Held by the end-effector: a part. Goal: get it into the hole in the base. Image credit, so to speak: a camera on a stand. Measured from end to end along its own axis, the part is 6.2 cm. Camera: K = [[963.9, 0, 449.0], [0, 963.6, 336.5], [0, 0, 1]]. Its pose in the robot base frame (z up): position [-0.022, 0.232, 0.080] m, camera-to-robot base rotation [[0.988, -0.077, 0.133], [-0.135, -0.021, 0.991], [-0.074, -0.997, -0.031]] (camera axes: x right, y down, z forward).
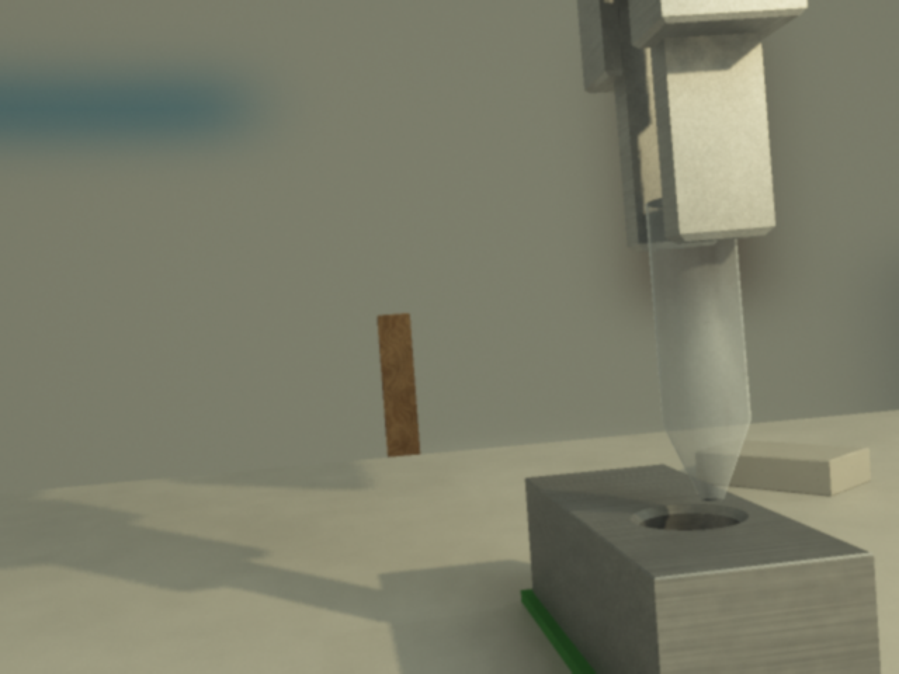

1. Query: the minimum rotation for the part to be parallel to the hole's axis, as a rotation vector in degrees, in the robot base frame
[4, -1, 0]
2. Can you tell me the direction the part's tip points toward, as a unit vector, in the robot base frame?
[-0.01, -0.07, -1.00]
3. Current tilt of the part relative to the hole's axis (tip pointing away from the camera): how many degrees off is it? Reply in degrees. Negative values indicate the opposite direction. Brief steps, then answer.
If it were straight, the part would be seen about 78° from end-on
It's seen about 82° from end-on
Its tail end leans 82 - 78 = 4° farther from the camera, so its tip points closer to the camera
=> -4
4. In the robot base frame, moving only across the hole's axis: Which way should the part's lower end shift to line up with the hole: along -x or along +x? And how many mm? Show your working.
Move right ≈ -5.0 mm, along [0.93, -0.37, 0.00]
Move farther from the camera ≈ -0.9 mm, along [0.37, 0.93, 0.00]
x: -5.0 × 0.93 + -0.9 × 0.37 = -5.0 mm
=> 5.0 mm -x
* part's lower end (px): x=712, y=499
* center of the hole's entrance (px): x=688, y=516
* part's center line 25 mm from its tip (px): x=702, y=377
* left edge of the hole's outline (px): x=638, y=517
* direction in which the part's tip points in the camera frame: [0.07, 1.00, -0.04]
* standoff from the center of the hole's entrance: 3.2 mm
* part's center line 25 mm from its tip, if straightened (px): x=704, y=378
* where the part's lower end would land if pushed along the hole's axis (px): x=713, y=515
